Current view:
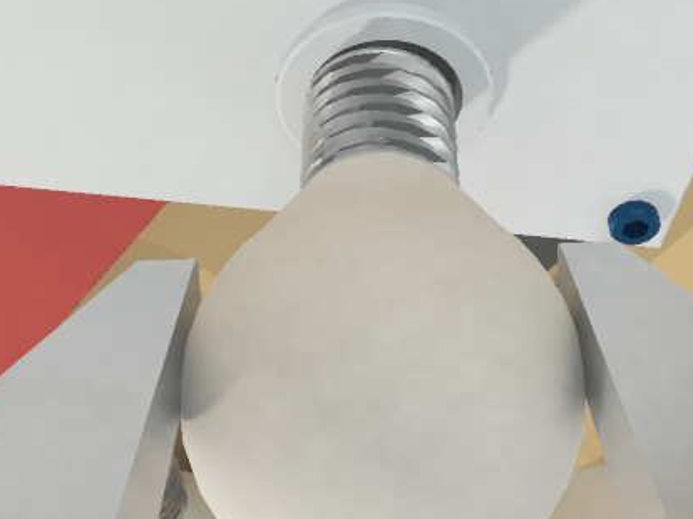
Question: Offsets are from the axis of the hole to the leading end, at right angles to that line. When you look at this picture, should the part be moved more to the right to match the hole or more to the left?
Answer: right
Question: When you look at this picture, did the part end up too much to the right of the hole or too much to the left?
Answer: left
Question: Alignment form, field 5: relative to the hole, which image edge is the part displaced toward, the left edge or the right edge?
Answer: Left edge
